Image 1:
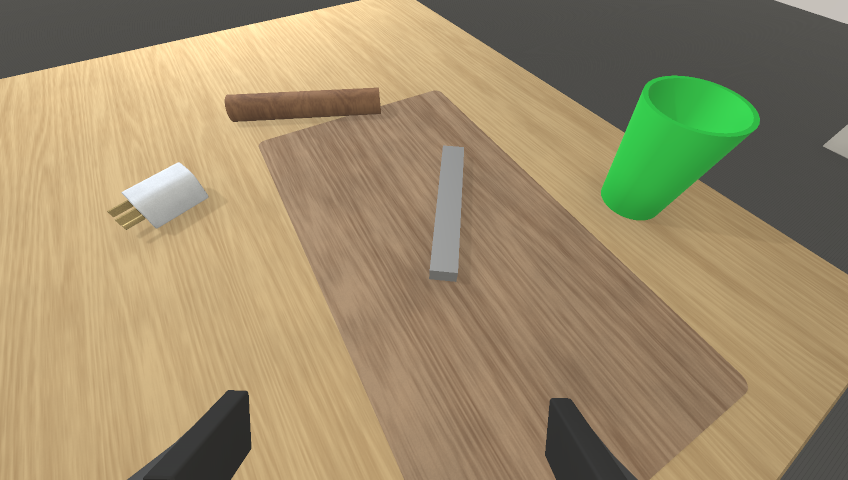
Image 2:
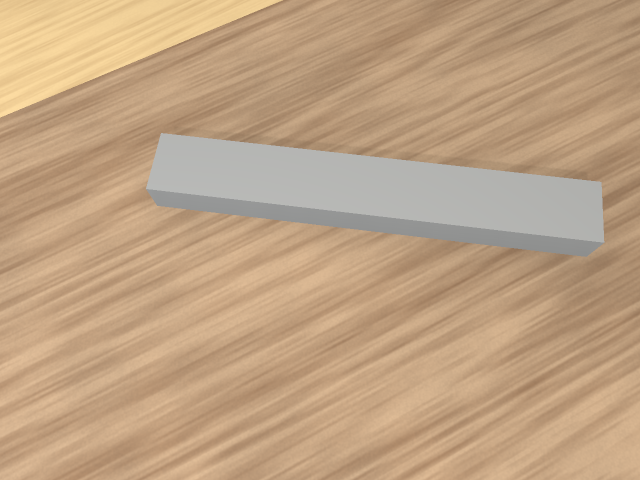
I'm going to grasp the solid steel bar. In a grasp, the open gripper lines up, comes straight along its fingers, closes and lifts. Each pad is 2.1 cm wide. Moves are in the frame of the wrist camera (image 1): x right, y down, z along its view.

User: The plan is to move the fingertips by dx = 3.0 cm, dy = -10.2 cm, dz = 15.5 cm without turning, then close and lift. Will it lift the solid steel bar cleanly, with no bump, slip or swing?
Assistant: Yes

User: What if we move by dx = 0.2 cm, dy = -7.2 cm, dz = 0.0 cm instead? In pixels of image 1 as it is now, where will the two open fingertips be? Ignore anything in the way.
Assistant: (255, 224) and (551, 232)

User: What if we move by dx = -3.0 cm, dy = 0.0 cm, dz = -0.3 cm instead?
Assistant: (162, 424) and (466, 431)
